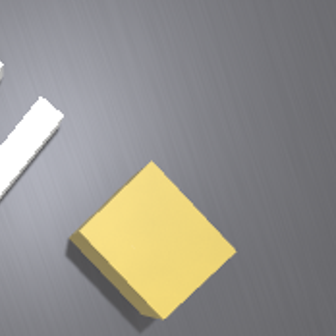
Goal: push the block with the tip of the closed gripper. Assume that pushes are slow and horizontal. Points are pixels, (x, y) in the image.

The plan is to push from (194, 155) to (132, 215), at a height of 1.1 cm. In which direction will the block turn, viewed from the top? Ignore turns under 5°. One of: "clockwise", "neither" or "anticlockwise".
anticlockwise
